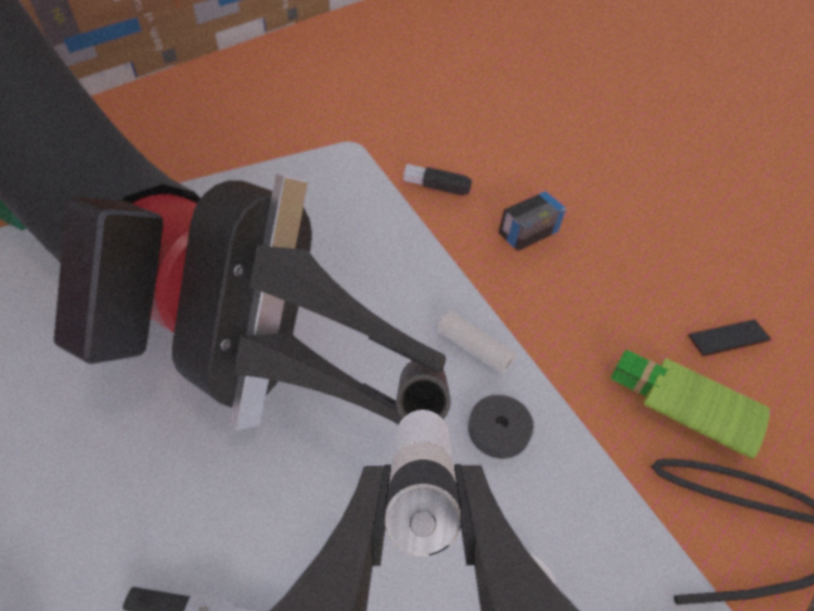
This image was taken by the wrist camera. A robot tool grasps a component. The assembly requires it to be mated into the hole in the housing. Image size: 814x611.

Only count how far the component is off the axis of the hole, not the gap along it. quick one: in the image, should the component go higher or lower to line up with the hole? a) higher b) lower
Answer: b
